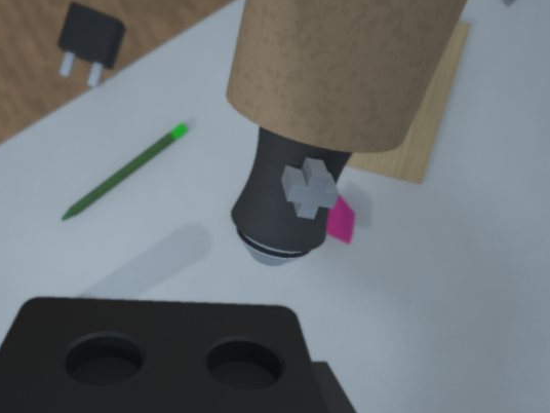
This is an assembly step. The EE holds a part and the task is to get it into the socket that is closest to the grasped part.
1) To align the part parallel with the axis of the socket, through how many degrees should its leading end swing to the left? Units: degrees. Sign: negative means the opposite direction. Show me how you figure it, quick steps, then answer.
Leading end at (268, 254)
30 mm back along its center line: (313, 114)
If it were straight, that would be at (289, 105)
The difference has a component of 25.1 px to the right
At about 5.79 px/mm, that's 25.1 / 5.79 = 4.3 mm
Its rear end leans asin(4.3 / 30) = 8° that way, so its leading end points to the left
=> -8
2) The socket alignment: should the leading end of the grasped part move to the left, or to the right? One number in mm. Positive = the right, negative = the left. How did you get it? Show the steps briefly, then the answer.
Leading end at (268, 254), socket at (244, 361)
Gap along the axis ≈ 29.8 mm
Pushed straight in, it lands at (252, 364)
Its miss has a component of 9.0 px to the right
Scale that way ≈ 4.19 px/mm
Offset = 9.0 / 4.19 = 2.1 mm
=> -2.1
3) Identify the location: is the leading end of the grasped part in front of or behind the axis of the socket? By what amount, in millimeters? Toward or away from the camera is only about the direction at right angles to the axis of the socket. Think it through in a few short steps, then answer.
Leading end at (268, 254), socket at (244, 361)
Gap along the axis ≈ 29.8 mm
Pushed straight in, it lands at (252, 364)
Its miss has a component of 2.1 px toward the viewer
Scale that way ≈ 2.68 px/mm
Offset = 2.1 / 2.68 = 0.8 mm
=> 0.8 mm in front
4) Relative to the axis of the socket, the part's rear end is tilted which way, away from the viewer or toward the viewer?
Toward
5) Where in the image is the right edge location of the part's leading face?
(287, 259)
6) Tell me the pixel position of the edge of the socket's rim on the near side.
(240, 386)
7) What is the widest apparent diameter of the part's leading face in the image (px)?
39
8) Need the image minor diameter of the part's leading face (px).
21
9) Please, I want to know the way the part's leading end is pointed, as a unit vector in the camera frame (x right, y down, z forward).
[-0.18, 0.77, 0.62]
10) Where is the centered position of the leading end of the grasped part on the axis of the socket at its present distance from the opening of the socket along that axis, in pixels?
(258, 251)
